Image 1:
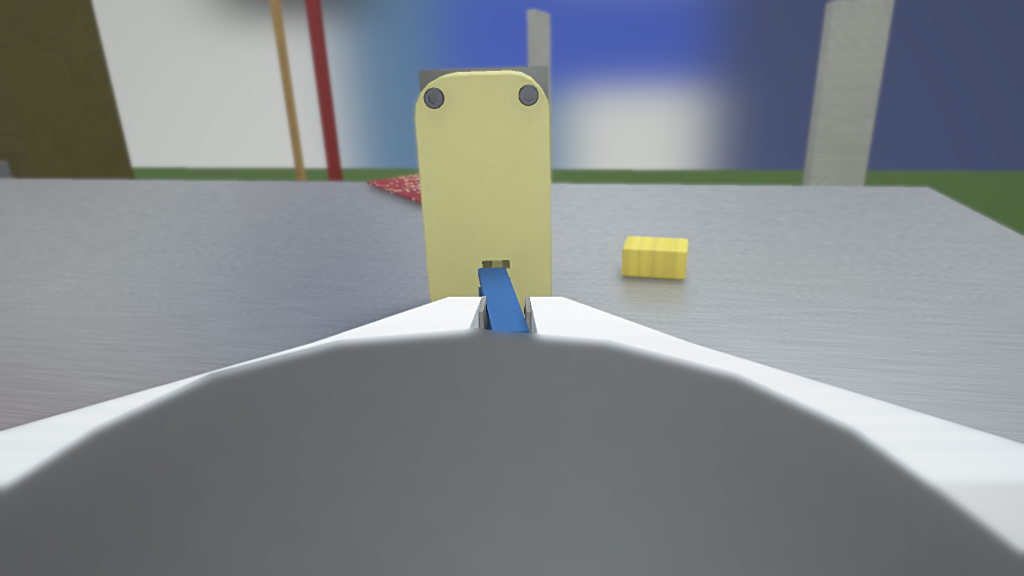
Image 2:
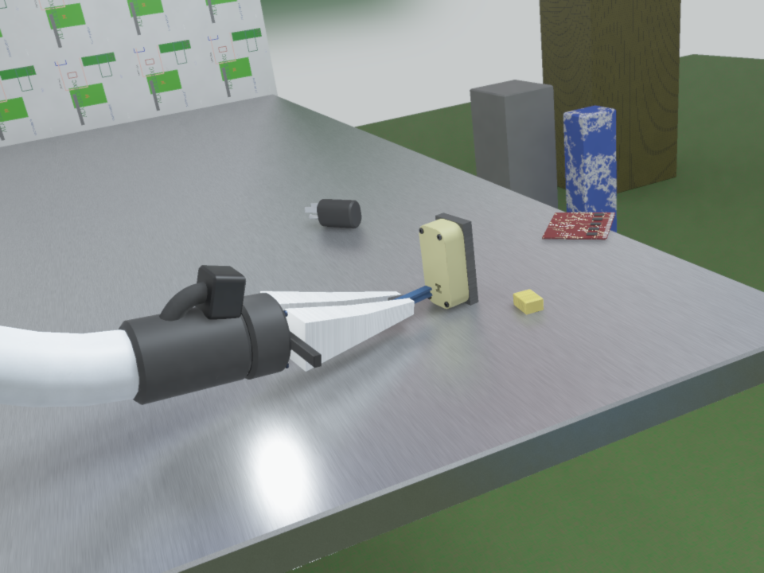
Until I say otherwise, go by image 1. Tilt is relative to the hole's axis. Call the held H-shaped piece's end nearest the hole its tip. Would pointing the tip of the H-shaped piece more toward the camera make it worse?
No
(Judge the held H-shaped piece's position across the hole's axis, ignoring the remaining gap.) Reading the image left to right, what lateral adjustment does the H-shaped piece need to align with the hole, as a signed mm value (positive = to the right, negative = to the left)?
+1.1 mm
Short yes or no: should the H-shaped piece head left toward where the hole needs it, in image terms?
No
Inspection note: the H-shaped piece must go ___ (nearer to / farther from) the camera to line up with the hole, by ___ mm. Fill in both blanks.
Farther from, 0.9 mm
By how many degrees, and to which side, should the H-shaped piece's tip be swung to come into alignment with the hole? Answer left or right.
6 degrees, right
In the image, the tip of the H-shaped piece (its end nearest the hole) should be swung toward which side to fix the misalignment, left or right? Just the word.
right
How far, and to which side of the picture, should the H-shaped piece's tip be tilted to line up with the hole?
6° to the right
